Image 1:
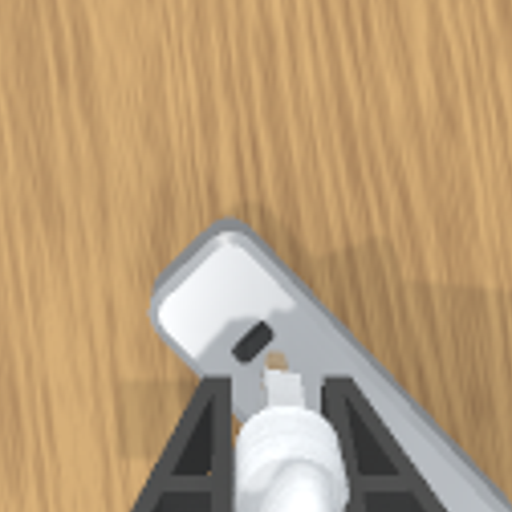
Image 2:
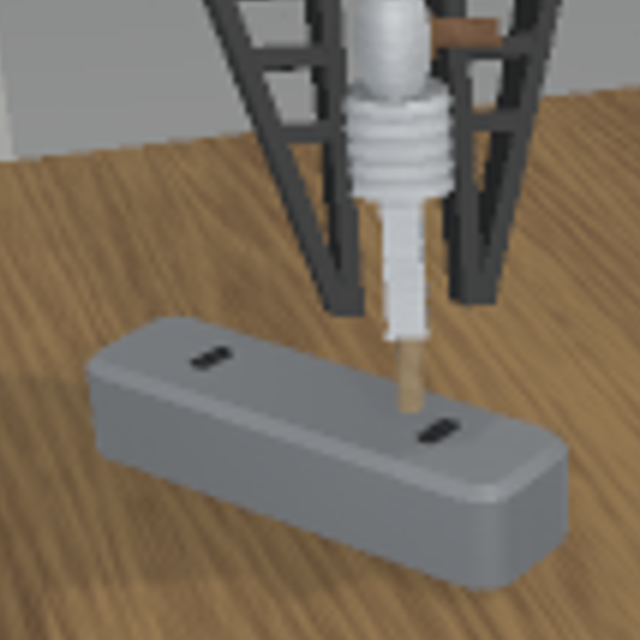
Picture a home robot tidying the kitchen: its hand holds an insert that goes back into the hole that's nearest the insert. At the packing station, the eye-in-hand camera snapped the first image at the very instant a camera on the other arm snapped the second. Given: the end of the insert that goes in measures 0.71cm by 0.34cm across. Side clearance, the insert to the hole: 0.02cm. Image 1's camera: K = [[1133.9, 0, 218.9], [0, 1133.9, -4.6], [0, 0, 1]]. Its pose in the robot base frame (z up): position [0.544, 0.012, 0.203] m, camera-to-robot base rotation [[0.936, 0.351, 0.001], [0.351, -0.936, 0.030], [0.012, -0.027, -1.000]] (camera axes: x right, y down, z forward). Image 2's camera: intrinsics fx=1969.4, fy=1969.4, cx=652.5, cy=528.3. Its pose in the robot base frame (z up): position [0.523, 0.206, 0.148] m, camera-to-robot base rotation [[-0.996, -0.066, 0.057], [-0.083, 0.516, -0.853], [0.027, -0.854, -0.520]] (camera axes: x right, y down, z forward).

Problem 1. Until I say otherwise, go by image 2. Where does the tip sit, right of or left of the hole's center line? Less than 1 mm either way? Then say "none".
left
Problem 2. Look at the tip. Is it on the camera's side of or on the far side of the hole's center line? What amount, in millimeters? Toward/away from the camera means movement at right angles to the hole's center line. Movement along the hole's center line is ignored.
far side, 3.3 mm
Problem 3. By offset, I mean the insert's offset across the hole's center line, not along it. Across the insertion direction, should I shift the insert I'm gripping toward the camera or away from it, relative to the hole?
I should shift it toward the camera.
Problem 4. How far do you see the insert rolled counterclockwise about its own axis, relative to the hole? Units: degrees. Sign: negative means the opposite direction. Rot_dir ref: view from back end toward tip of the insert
+36
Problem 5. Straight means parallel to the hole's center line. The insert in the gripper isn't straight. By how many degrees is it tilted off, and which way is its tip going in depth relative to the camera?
6°, tip toward the camera
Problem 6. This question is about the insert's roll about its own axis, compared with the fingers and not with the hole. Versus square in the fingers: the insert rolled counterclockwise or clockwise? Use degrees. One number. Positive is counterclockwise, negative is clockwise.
-10
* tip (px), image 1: [273, 372]
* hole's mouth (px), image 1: [253, 343]
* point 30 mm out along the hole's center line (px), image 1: [262, 404]
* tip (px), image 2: [411, 402]
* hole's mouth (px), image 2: [438, 431]
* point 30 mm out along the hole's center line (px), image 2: [431, 231]
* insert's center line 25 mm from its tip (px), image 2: [403, 229]
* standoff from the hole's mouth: 2.9 mm
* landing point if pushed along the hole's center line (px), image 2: [412, 421]
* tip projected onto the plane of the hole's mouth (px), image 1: [272, 366]
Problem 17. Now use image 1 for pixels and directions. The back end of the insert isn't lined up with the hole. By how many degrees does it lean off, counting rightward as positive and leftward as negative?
-2°
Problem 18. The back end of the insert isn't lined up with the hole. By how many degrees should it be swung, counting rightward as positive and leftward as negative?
+2°
